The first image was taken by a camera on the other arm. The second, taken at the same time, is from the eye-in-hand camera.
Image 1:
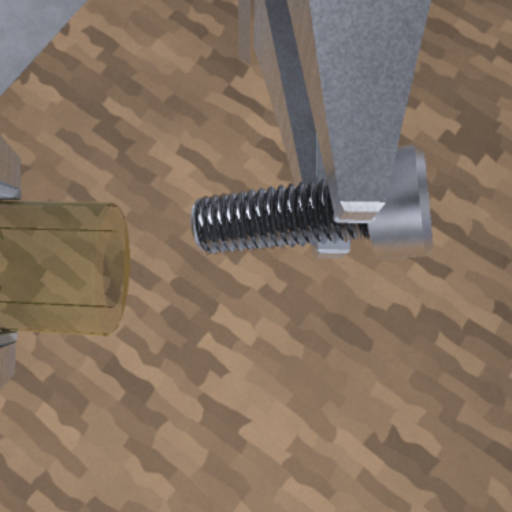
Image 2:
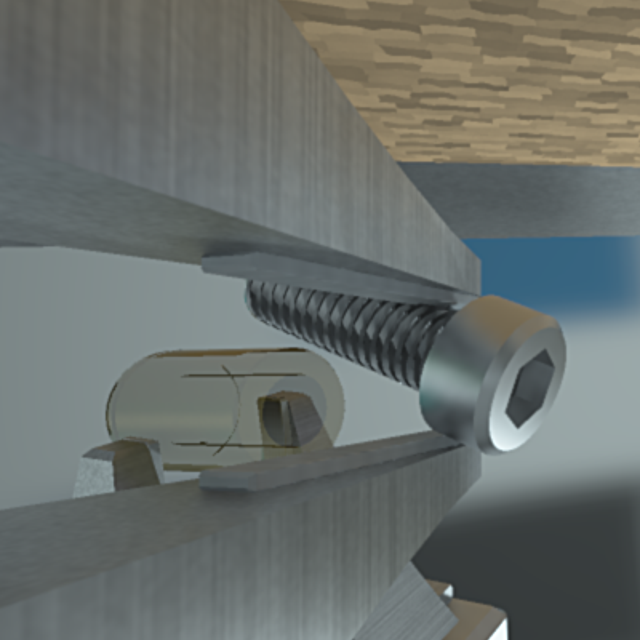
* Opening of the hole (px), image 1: (114, 268)
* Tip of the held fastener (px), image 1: (202, 226)
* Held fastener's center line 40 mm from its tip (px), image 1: (421, 200)
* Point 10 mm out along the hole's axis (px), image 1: (175, 271)
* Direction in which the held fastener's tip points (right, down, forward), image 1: [-0.89, 0.09, 0.45]
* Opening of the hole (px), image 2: (296, 410)
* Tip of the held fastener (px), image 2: (283, 285)
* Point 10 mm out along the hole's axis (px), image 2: (347, 410)
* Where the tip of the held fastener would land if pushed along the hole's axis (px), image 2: (216, 289)
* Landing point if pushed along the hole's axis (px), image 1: (144, 224)

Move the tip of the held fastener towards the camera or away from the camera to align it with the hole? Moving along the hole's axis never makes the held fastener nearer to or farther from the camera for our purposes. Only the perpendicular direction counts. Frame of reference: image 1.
Towards

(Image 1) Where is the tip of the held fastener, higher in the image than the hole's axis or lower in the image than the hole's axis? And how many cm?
Higher, 0.82 cm

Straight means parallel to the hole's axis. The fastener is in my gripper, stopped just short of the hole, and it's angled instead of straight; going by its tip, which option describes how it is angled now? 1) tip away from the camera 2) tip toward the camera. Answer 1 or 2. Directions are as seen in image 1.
1

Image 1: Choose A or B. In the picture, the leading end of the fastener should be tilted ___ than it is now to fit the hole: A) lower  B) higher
B

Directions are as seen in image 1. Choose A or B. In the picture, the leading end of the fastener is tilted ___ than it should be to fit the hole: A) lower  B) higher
A
